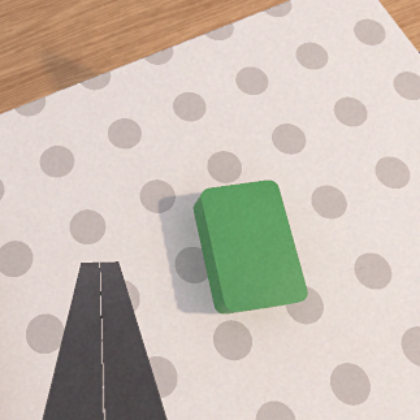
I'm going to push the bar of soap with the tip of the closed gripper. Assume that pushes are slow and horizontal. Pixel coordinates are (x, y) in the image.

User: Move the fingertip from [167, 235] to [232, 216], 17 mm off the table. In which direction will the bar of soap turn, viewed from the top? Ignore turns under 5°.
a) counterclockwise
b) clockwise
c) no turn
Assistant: b
